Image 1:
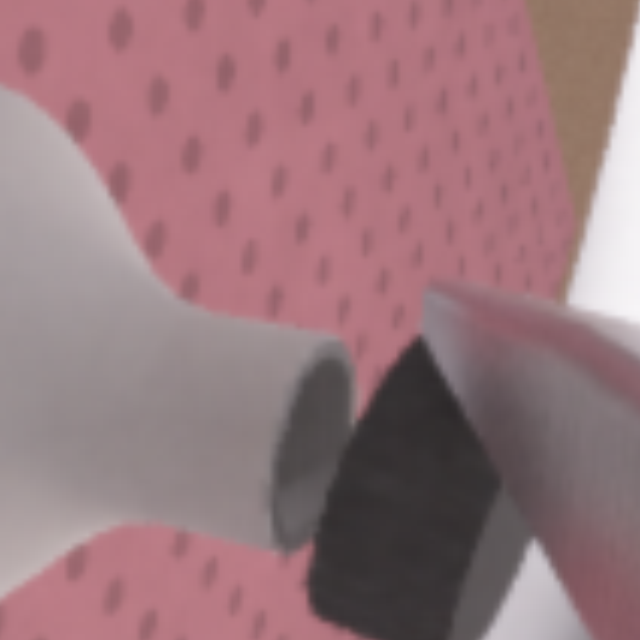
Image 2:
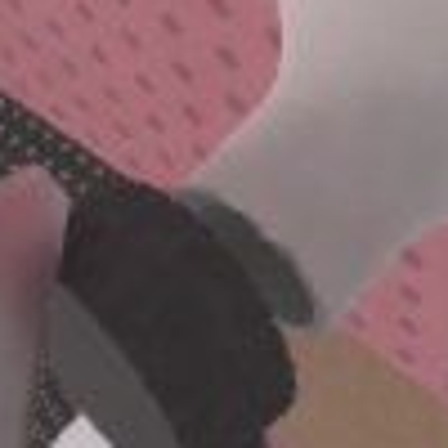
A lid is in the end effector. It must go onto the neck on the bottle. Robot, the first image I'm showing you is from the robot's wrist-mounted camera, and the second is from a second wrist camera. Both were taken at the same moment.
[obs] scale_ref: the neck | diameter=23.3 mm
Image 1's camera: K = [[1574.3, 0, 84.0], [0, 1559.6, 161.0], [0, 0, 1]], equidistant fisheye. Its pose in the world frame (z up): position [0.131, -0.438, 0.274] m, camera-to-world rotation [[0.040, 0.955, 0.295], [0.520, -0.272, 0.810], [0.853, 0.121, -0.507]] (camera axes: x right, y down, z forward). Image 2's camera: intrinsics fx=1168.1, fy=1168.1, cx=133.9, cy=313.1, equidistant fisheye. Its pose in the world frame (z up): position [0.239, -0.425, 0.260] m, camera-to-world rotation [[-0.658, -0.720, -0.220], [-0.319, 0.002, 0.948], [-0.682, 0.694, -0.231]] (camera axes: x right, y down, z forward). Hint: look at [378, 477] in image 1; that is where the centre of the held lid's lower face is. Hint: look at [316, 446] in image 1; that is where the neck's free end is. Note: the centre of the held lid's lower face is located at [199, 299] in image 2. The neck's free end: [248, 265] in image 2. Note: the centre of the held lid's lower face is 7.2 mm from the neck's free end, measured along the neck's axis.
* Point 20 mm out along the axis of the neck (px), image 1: [503, 484]
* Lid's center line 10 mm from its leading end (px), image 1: [469, 511]
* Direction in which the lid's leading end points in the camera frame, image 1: [-0.83, -0.28, 0.48]
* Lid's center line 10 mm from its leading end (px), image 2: [128, 352]
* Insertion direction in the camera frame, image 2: [0.68, -0.69, 0.23]
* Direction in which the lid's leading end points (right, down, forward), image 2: [0.77, -0.57, 0.29]
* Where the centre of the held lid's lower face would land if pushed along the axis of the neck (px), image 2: [242, 254]
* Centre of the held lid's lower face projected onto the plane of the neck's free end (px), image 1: [313, 463]
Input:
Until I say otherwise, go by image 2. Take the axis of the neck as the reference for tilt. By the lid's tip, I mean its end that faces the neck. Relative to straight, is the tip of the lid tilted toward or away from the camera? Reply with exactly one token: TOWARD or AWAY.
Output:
AWAY
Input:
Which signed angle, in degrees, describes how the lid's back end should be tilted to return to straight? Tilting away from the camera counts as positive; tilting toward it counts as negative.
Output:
+4°
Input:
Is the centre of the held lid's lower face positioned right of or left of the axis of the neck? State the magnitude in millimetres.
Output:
1.3 mm left
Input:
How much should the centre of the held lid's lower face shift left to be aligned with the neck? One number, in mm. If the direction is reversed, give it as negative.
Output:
-1.3
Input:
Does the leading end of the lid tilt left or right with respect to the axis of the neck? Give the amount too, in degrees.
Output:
8° right
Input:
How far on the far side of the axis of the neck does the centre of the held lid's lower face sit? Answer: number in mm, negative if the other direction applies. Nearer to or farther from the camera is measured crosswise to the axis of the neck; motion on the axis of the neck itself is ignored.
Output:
-1.2
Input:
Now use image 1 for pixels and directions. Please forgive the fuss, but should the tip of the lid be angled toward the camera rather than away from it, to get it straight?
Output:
No
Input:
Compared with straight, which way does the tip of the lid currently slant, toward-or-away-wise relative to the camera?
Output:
Toward the camera
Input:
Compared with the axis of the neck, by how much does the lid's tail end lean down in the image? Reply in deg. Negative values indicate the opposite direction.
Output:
9
